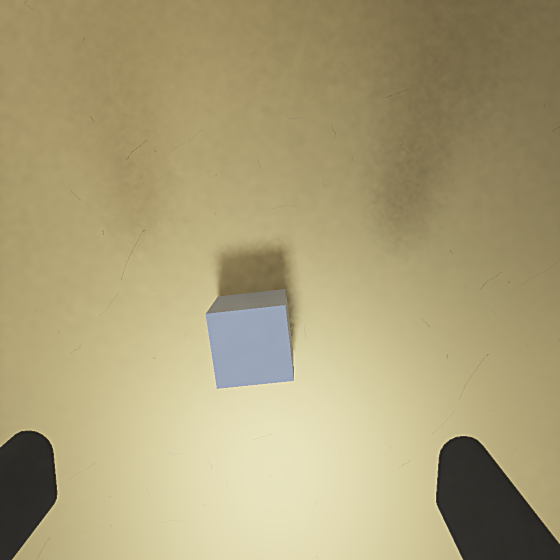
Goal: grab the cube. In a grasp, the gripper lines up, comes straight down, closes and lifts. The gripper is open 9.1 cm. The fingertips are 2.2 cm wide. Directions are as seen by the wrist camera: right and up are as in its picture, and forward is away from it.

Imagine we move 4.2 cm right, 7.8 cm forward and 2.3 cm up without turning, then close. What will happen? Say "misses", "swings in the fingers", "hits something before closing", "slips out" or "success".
hits something before closing

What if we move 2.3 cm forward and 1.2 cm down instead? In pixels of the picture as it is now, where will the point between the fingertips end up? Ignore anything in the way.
(251, 480)

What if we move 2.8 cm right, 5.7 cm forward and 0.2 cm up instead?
(335, 400)

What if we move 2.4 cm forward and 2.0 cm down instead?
(251, 508)

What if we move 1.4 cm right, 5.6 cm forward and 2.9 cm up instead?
(295, 328)

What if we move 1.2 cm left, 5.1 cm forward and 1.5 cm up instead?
(222, 369)

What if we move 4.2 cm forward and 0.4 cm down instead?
(254, 431)

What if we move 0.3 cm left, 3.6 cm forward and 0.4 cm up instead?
(245, 411)

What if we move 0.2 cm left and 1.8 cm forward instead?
(243, 445)
